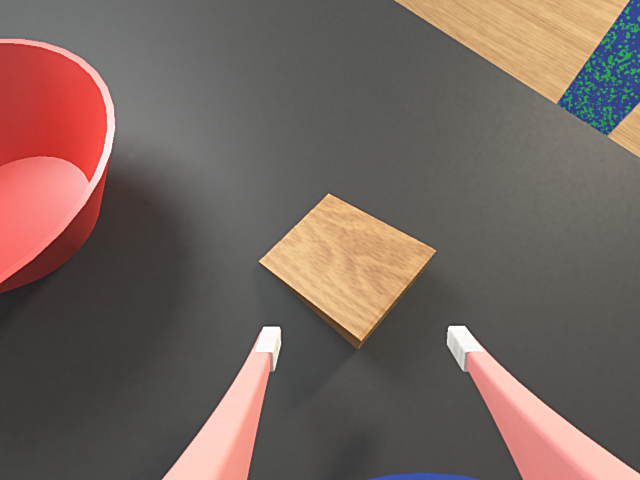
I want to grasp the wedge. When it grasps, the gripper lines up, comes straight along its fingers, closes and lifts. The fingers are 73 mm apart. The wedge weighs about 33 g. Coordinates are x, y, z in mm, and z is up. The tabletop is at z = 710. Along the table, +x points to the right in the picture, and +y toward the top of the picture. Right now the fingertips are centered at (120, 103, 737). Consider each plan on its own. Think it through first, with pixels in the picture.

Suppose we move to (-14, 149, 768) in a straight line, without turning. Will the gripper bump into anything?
Path of the gripper's tip: (363, 335) to (47, 214)
Height above the table: 27 mm to 58 mm
After 98 mm, a finger hits the bowl at (33, 253).
Answer: Yes.

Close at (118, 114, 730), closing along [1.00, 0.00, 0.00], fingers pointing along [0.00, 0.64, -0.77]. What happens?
Open fingertips: (278, 315) and (434, 314)
Their height above the table: 20 mm
Way in: clear.
The fingers overlap it by 6 mm from their tips.
They meet a corner or a slope.
That's too steep for friction to hold.
Answer: It slips out of the fingers as they lift.
